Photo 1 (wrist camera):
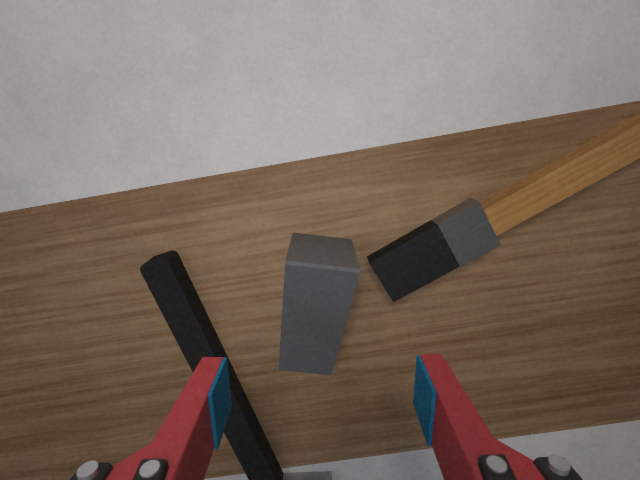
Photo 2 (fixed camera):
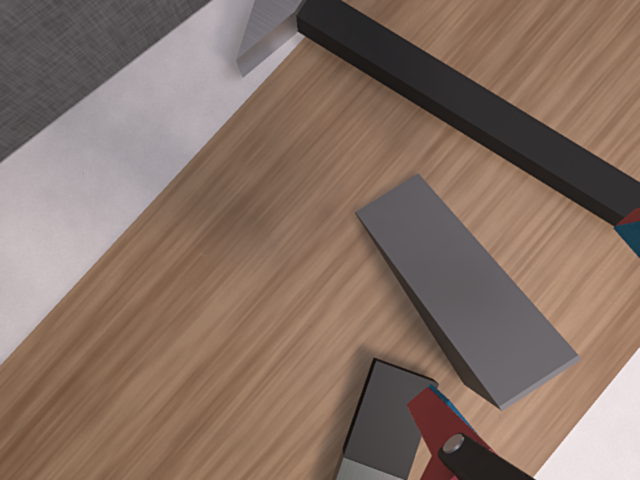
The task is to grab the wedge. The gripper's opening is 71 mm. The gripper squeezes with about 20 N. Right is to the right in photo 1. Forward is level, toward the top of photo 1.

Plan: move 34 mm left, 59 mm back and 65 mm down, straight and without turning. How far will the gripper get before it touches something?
All the way

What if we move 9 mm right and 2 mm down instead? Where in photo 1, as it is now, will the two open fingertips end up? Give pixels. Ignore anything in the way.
(254, 378) and (436, 375)

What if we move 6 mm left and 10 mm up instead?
(206, 401) and (405, 398)

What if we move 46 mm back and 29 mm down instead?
(250, 420) and (392, 418)

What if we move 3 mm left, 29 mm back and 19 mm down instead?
(237, 408) and (393, 406)

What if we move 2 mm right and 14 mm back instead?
(236, 411) and (416, 408)

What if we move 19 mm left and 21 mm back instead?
(184, 426) and (362, 423)

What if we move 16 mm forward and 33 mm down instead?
(244, 303) and (398, 301)

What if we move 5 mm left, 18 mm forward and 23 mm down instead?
(226, 310) and (391, 308)
